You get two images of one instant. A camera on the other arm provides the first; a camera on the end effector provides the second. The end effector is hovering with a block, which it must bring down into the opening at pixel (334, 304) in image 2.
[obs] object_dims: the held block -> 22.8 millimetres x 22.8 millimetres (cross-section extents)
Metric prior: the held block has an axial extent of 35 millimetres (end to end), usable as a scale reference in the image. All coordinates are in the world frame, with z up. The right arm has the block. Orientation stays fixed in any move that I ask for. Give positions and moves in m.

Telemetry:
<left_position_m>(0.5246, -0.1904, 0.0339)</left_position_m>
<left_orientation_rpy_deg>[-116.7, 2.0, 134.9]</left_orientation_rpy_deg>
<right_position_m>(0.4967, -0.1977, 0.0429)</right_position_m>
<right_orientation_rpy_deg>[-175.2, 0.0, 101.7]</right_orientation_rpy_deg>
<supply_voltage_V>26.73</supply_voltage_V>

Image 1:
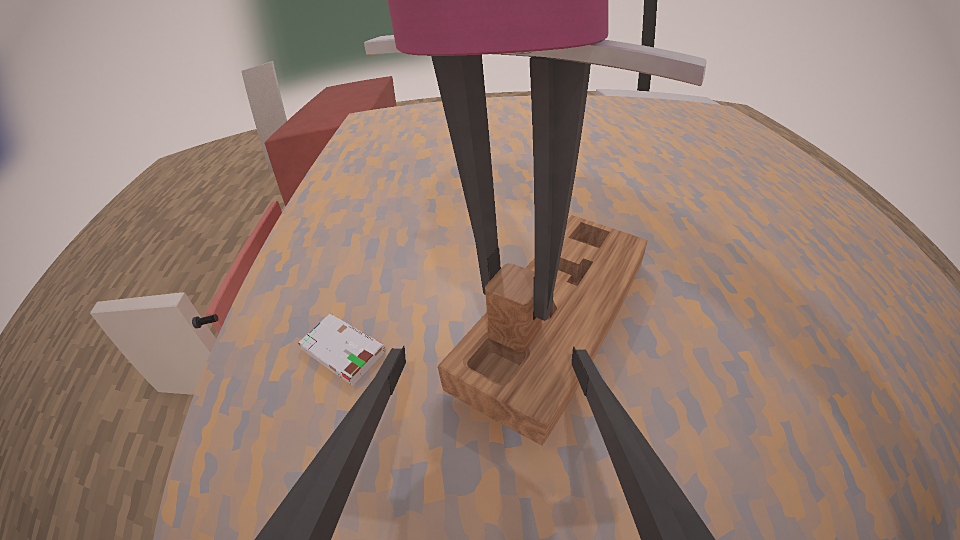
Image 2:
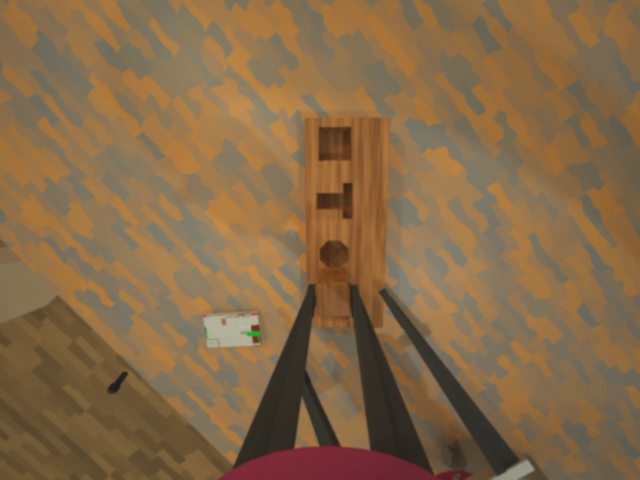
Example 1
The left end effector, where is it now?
(0.5246, -0.1904, 0.0339)

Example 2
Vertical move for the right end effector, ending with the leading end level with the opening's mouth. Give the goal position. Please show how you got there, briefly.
Now at (0.4967, -0.1977, 0.0429)
Move by (0.0000, 0.0000, -0.0002)
x: 0.4967 + 0.0000 = 0.4967
y: -0.1977 + 0.0000 = -0.1977
z: 0.0429 - 0.0002 = 0.0427
Answer: (0.4967, -0.1977, 0.0427)

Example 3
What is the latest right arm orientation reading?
[-175.2, 0.0, 101.7]

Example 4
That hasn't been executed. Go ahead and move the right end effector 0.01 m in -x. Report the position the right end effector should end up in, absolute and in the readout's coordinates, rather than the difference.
(0.4867, -0.1977, 0.0429)
